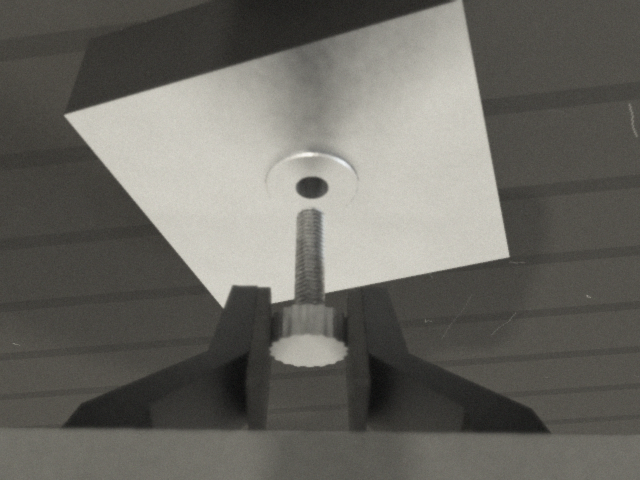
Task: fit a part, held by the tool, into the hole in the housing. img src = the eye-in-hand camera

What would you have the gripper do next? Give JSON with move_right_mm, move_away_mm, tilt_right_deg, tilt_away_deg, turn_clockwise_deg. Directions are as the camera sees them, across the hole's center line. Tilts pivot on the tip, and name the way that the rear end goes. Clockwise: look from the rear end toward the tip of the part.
{"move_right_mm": 0.3, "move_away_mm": 0.6, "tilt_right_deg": 1, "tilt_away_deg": -5, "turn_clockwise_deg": 0}
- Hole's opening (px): [312, 187]
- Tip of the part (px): [310, 214]
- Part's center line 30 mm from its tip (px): [308, 350]
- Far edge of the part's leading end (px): [310, 222]
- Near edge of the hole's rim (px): [312, 176]
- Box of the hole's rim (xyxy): [295, 176, 328, 198]
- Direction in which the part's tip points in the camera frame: [0.01, -0.84, 0.55]
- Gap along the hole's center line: 8.1 mm
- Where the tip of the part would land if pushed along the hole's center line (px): [310, 185]
